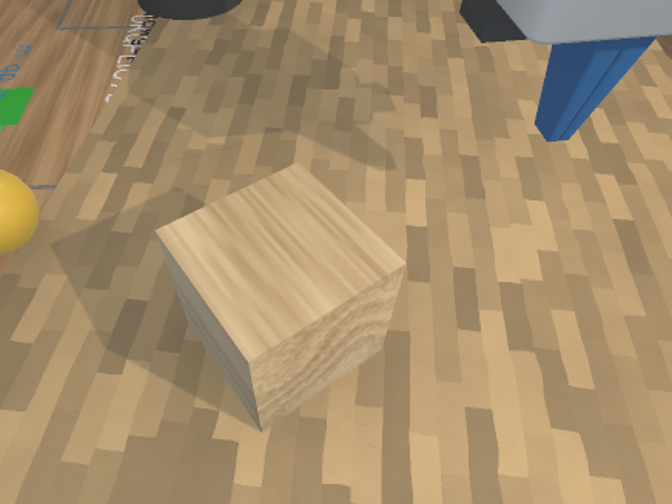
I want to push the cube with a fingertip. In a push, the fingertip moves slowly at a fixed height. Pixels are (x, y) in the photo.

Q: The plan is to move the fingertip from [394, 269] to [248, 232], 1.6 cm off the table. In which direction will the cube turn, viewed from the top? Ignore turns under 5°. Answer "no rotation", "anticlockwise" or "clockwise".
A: anticlockwise

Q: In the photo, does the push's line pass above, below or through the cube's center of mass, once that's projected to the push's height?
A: Above it
